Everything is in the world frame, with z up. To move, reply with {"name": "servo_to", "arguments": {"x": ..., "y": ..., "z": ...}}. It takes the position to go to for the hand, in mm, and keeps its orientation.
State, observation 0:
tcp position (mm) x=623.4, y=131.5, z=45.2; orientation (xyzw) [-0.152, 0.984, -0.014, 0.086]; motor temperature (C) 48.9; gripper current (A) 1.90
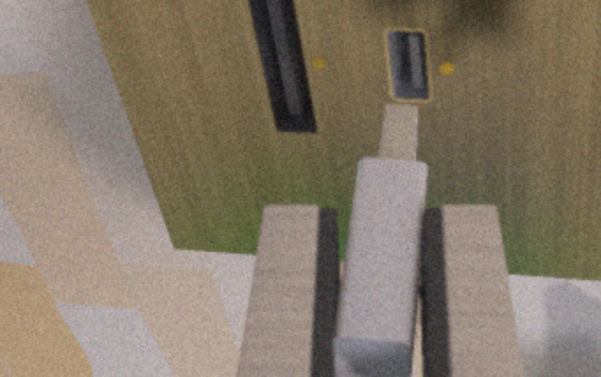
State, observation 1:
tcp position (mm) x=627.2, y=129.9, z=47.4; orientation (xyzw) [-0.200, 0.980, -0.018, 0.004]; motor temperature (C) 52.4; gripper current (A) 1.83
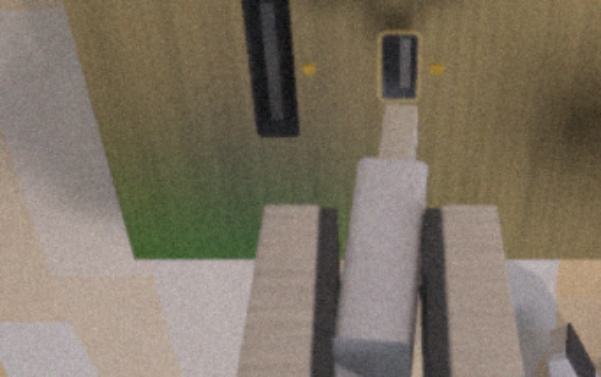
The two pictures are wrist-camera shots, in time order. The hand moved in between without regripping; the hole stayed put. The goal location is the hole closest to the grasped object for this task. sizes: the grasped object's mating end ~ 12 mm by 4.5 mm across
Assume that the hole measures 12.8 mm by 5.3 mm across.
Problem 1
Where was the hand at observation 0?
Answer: x=623.4, y=131.5, z=45.2
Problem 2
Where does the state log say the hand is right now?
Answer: x=627.2, y=129.9, z=47.4
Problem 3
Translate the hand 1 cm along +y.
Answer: {"name": "servo_to", "arguments": {"x": 627.2, "y": 139.9, "z": 47.4}}
